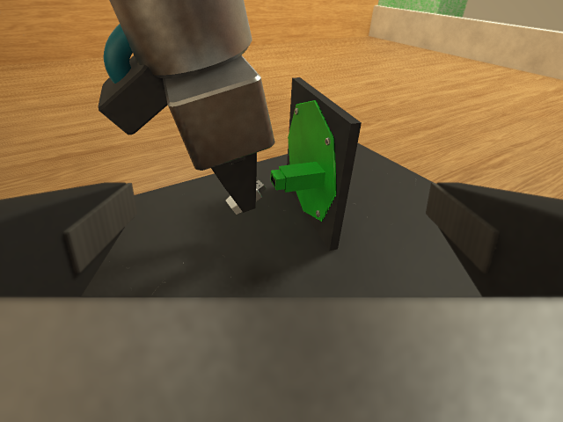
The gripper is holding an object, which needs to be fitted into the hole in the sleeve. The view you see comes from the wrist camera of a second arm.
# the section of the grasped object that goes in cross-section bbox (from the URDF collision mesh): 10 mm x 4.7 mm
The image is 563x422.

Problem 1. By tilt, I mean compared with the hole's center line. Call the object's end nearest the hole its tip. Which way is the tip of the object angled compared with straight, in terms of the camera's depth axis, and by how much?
Toward the camera, 8°
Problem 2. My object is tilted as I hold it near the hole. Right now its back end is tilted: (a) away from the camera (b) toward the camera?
a
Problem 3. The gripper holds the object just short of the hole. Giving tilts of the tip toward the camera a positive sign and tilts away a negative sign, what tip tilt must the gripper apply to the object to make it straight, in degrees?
-8°
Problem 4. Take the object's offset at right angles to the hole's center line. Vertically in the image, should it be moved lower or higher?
Higher
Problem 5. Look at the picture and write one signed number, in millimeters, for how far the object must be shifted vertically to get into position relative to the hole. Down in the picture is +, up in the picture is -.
-2.0 mm
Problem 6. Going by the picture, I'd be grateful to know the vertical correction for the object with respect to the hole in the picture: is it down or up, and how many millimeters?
Up, 2.0 mm
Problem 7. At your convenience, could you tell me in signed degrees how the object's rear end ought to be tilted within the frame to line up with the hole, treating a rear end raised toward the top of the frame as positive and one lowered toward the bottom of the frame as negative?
+29°
